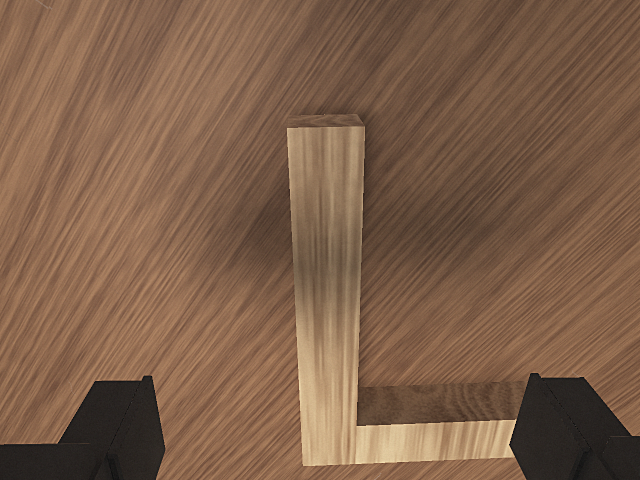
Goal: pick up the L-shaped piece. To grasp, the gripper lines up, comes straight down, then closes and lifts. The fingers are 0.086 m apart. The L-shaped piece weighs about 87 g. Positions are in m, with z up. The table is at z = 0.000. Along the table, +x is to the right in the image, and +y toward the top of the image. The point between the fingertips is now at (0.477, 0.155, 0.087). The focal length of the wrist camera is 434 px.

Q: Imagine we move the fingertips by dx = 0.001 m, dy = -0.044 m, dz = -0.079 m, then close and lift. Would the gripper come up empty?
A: No

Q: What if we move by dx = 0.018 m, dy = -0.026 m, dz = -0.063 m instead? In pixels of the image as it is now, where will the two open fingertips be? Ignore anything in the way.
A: (264, 335) and (480, 334)

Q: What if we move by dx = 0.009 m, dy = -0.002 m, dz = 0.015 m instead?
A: (182, 477) and (587, 470)

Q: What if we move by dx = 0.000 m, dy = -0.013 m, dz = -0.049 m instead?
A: (207, 330) and (449, 330)
